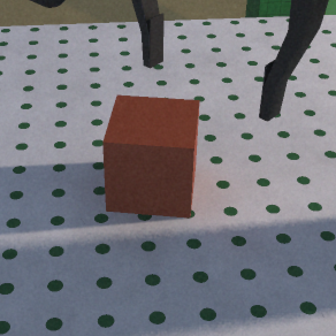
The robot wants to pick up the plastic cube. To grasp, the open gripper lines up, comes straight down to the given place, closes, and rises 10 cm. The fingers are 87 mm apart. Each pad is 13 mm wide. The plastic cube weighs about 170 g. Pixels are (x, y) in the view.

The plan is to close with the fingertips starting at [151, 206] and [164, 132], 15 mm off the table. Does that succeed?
Yes
